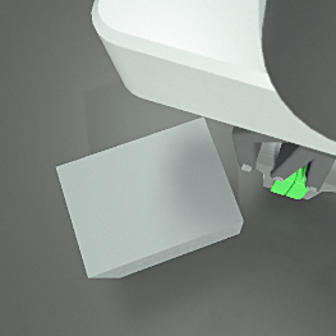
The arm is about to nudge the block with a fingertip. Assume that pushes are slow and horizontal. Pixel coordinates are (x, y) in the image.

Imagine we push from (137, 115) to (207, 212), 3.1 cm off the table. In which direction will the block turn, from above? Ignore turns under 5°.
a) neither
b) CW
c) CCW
b
